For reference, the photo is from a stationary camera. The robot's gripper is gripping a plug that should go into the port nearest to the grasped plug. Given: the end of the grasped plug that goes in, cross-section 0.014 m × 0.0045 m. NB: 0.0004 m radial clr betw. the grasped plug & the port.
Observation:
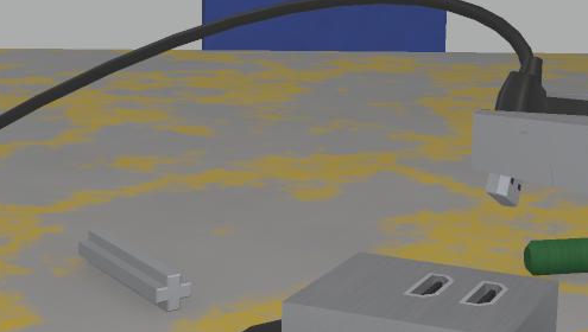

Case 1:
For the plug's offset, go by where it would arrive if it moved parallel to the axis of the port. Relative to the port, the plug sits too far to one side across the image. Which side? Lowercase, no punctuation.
right
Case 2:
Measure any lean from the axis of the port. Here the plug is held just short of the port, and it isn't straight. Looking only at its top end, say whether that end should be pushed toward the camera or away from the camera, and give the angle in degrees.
Toward the camera, 24°
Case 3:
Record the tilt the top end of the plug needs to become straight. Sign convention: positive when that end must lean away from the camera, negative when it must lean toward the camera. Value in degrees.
-24°
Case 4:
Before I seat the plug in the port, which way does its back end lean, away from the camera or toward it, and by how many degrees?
Away from the camera, by 24 degrees.
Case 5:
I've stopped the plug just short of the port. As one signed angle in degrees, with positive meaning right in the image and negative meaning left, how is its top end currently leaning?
10°
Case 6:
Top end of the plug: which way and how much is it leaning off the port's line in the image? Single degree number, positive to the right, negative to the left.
10°
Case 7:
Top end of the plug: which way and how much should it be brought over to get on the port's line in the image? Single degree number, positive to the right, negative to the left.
-10°
